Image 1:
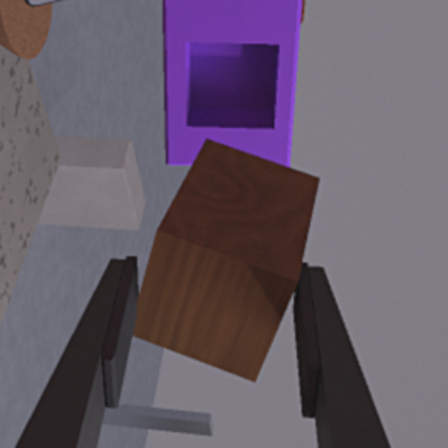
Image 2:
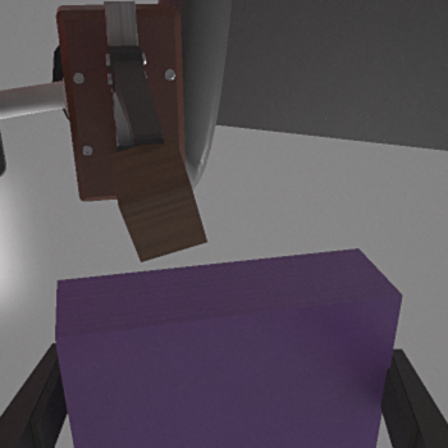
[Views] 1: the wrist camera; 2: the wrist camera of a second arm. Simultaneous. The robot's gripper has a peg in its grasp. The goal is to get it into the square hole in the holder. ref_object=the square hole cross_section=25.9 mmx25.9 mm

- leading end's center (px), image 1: [246, 205]
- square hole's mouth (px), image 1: [231, 86]
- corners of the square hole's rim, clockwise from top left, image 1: [186, 42], [279, 44], [274, 129], [186, 126]
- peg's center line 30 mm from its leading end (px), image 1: [211, 300]
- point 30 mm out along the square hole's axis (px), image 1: [229, 132]
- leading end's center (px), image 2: [165, 225]
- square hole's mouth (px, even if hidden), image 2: [227, 342]
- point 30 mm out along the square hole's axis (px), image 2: [200, 274]
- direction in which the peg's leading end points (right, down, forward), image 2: [0.22, 0.64, -0.74]
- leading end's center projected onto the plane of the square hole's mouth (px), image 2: [210, 360]
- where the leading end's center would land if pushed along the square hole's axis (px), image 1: [246, 75]
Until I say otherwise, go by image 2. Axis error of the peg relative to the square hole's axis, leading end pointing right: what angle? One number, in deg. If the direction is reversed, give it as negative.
-3
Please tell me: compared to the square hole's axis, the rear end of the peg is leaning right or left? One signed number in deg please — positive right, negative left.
3
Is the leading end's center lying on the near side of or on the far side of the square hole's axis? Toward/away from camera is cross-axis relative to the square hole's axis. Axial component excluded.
far side
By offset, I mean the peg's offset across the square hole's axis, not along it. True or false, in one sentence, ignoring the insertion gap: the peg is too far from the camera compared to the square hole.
True, it is too far from the camera.
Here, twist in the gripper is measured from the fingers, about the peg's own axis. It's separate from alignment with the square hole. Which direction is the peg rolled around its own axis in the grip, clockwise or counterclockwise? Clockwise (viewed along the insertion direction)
clockwise
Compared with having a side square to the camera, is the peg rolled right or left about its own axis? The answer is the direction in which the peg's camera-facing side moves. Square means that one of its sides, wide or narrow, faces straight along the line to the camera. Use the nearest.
left
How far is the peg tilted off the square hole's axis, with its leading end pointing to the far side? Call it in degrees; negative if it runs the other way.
10
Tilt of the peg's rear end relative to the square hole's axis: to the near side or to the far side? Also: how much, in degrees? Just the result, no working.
near side, 10°
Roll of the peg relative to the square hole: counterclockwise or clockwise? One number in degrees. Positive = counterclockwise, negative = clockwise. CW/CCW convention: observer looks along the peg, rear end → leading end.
-14
